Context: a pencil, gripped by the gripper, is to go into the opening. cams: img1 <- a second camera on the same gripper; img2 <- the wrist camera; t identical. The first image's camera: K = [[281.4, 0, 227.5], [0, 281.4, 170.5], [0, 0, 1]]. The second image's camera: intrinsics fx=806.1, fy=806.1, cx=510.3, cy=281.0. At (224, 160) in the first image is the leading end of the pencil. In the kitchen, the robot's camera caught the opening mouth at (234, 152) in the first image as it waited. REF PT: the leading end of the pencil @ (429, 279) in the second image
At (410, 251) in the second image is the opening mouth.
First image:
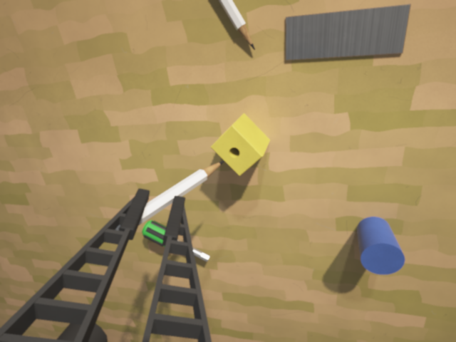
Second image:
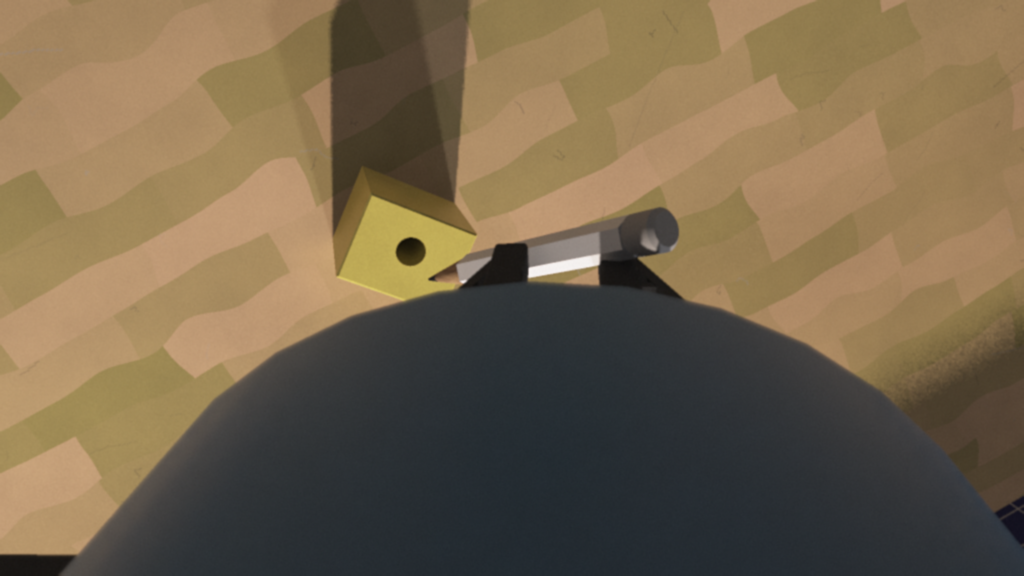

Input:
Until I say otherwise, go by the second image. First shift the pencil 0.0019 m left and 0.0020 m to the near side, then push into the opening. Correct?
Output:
No. Tilt the pencil's rear end 30° left and 14° to the far side, pivoting on its leading end. Then make that move, and guide it straight in.
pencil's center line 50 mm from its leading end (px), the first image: (170, 196)
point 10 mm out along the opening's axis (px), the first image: (231, 157)
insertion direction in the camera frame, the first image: [0.27, -0.41, 0.87]
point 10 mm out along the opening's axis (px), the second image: (414, 261)
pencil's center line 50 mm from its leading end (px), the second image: (540, 255)
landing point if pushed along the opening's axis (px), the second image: (419, 255)
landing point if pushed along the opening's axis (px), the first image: (232, 150)
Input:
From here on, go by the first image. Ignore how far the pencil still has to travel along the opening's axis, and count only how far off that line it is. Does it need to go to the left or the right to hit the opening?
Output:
right
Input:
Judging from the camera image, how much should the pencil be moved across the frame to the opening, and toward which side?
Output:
1.9 mm toward the right
